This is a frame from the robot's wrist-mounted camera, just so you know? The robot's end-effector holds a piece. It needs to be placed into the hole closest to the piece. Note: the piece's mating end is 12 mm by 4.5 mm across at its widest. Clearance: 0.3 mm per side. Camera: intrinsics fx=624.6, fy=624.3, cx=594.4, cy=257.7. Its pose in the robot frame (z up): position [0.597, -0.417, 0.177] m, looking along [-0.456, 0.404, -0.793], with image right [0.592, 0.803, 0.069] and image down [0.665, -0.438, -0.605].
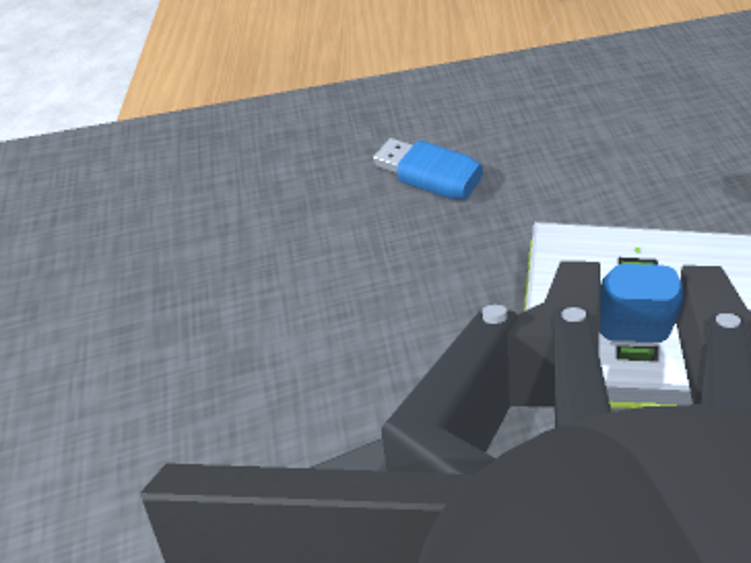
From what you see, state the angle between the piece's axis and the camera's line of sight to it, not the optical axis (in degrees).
18.9°
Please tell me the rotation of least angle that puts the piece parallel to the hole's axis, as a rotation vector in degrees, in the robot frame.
[-4, 0, 0]
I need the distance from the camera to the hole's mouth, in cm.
18.3 cm
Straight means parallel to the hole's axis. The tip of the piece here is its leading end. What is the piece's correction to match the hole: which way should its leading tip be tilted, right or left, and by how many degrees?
Left, 1.7 degrees
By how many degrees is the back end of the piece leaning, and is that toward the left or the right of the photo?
1.7°, toward the left.
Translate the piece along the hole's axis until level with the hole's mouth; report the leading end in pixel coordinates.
[627, 351]
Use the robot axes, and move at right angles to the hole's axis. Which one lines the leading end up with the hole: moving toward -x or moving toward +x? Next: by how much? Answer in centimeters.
+x, 0.19 cm
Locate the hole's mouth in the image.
[637, 352]
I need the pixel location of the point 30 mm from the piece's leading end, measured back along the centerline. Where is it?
[640, 297]
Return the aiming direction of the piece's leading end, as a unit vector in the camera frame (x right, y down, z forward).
[-0.02, 0.43, 0.90]
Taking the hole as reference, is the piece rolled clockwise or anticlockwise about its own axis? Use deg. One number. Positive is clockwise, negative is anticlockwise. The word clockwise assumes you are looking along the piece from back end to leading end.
0.0
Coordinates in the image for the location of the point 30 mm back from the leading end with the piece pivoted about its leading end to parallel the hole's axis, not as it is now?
[646, 292]
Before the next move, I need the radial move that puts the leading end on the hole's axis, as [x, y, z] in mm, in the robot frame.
[1.9, 2.3, 0.0]
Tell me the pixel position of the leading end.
[631, 338]
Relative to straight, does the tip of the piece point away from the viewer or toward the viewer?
away
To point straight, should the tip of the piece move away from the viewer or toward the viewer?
toward
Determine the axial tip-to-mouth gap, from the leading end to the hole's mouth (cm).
1.05 cm
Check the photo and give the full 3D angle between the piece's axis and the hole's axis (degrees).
3.7°
